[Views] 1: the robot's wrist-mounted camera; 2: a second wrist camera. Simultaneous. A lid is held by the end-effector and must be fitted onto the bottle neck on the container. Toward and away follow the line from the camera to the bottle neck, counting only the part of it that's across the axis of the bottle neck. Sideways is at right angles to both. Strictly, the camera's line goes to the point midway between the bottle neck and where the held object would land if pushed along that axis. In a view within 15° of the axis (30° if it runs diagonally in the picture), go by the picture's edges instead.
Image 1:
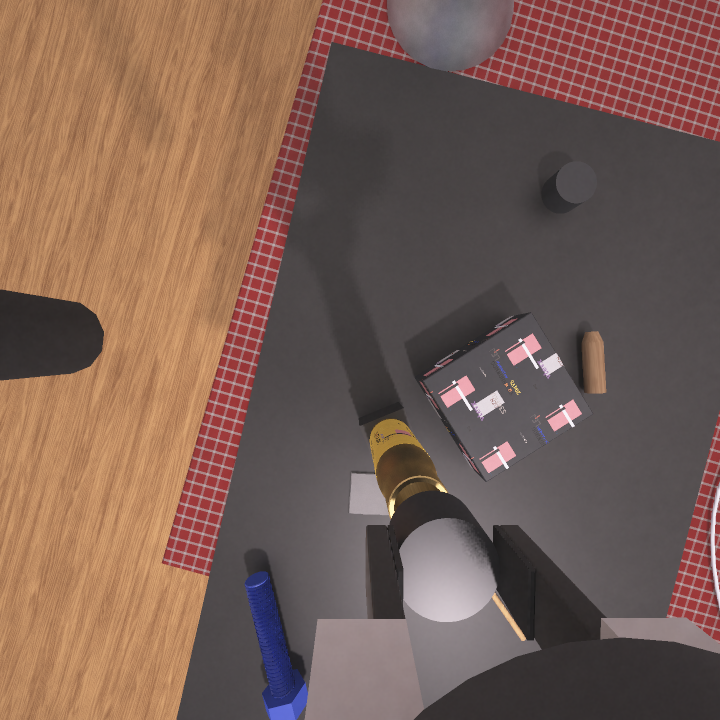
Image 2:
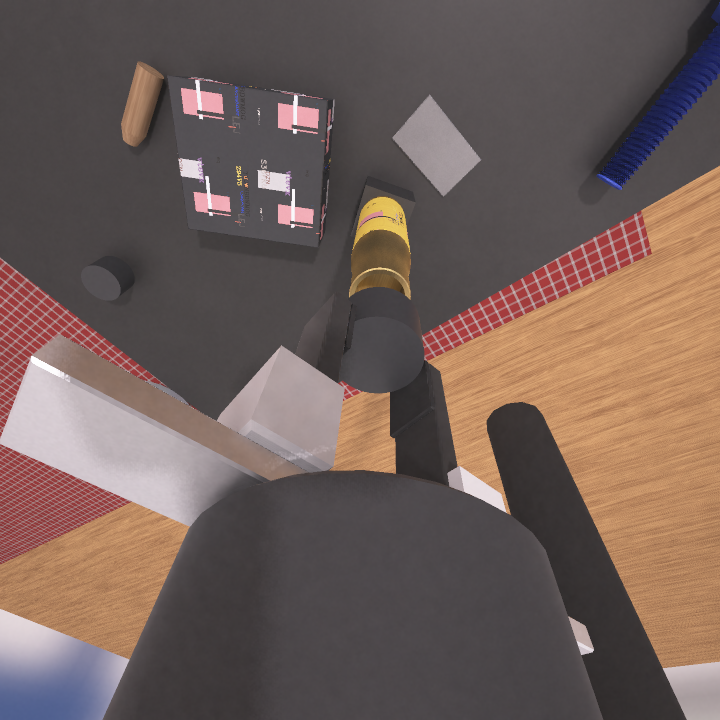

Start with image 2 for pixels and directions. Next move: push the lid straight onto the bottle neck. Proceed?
Yes. It's lined up and straight, so slide it straight on.
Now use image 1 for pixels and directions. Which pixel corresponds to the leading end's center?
(432, 533)
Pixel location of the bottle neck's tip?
(420, 507)
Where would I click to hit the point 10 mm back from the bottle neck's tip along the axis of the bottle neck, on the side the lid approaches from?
(424, 518)
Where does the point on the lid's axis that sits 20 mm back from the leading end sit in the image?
(445, 565)
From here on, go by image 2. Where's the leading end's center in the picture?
(378, 324)
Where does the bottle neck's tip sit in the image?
(379, 297)
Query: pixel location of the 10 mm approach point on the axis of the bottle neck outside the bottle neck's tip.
(379, 308)
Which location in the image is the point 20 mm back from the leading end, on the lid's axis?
(377, 353)
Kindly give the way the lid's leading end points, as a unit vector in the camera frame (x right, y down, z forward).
[0.05, -0.58, 0.81]
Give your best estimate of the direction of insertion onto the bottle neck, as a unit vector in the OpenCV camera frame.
[0.06, -0.58, 0.81]
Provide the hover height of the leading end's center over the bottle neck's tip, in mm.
23.1 mm
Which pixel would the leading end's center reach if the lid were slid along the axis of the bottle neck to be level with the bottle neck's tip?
(379, 297)
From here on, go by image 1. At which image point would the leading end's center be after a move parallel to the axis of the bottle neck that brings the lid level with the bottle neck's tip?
(420, 507)
